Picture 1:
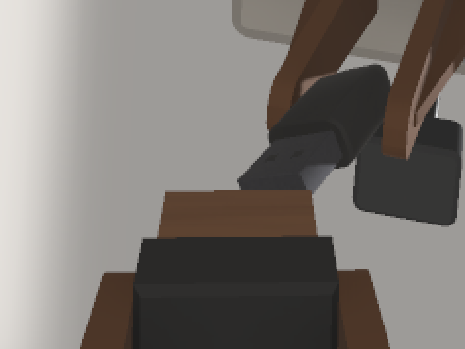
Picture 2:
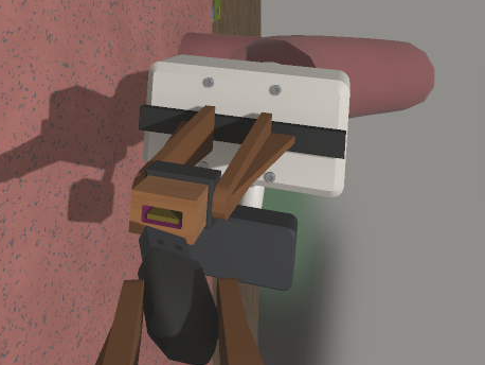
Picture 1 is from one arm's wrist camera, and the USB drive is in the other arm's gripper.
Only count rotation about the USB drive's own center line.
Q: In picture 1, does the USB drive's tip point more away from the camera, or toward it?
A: toward

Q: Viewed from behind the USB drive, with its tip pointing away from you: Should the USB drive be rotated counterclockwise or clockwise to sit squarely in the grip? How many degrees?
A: counterclockwise, 27.0 deg

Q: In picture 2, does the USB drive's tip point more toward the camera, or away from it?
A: away

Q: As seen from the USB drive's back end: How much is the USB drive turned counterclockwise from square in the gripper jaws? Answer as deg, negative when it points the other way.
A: -27.0
